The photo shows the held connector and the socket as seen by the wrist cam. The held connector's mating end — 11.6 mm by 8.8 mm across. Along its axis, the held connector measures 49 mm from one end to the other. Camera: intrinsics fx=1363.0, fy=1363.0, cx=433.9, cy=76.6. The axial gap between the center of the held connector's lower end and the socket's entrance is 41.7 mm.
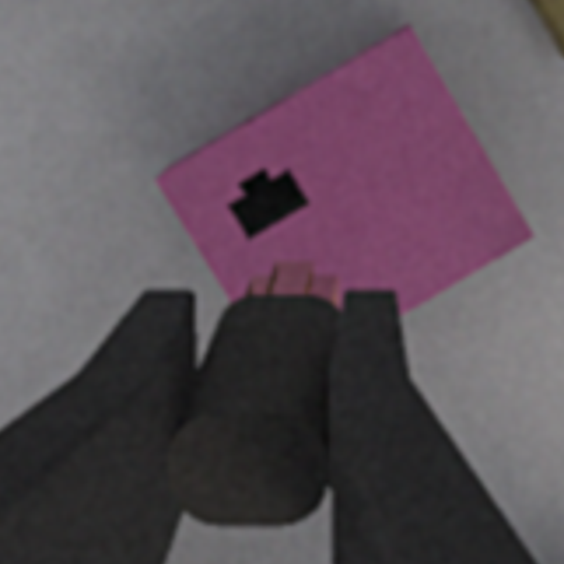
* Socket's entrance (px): (268, 204)
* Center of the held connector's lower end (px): (295, 297)
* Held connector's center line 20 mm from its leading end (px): (279, 357)
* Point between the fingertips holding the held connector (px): (271, 378)
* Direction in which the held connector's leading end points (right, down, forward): [0.00, -0.21, 0.98]
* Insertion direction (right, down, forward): [-0.06, -0.08, 0.99]
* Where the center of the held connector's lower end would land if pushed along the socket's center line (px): (305, 238)
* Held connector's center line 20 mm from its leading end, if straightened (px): (289, 336)

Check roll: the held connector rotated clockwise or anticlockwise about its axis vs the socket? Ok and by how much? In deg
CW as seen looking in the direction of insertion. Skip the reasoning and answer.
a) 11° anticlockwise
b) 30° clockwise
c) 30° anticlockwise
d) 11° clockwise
b

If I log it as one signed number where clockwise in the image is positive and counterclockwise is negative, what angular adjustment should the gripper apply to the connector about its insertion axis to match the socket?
-30°

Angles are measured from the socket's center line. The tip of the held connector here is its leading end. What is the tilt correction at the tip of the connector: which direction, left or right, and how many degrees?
Left, 4°

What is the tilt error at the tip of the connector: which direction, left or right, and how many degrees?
Right, 4°

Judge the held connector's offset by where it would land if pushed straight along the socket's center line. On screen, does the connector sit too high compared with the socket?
No

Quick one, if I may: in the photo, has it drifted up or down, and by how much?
Down, 5.8 mm

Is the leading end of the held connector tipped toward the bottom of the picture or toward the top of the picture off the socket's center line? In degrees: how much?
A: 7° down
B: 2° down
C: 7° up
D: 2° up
C

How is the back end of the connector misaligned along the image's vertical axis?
Tilted down
